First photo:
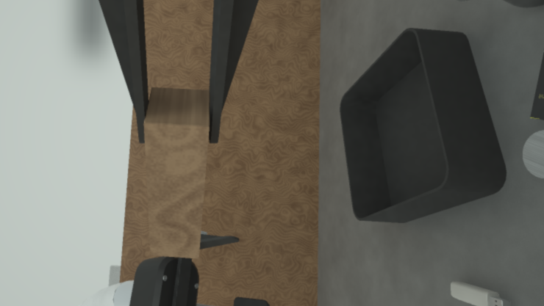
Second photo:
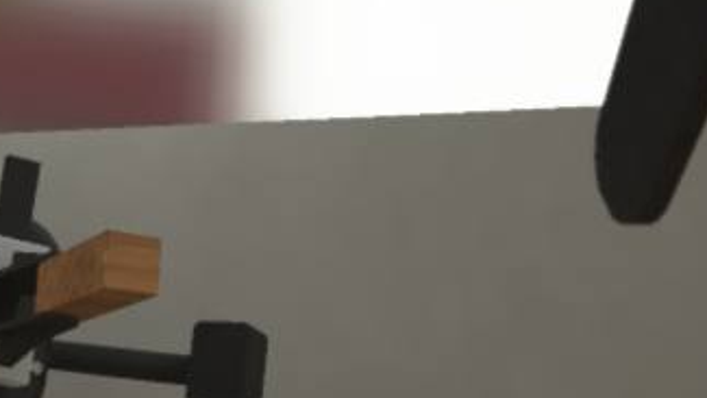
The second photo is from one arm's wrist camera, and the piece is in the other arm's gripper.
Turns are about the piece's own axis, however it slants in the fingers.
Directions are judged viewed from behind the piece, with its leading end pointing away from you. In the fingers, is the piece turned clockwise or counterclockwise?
clockwise
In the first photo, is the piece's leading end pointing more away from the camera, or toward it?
away
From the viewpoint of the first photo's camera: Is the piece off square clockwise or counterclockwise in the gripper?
clockwise
